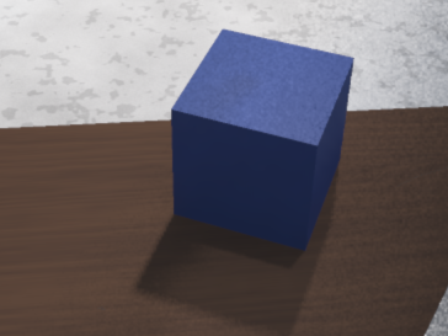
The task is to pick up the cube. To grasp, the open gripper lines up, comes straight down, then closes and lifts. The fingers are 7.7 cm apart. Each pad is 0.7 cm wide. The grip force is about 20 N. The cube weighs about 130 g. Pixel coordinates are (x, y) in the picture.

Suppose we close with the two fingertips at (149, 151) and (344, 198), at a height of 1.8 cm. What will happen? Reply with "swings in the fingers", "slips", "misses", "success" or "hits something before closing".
success
